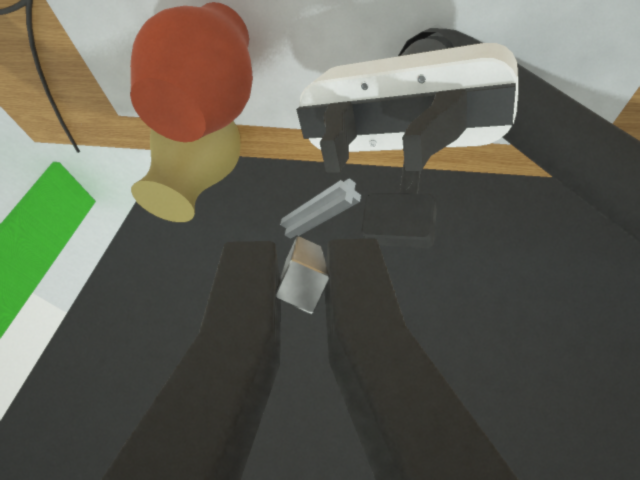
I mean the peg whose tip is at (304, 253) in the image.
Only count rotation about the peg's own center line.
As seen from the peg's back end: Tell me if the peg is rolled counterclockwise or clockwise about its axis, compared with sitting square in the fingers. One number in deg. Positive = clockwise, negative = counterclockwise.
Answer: 26
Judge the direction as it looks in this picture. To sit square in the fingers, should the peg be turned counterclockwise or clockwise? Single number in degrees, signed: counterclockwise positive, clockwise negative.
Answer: 26
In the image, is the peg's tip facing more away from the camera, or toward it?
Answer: Away
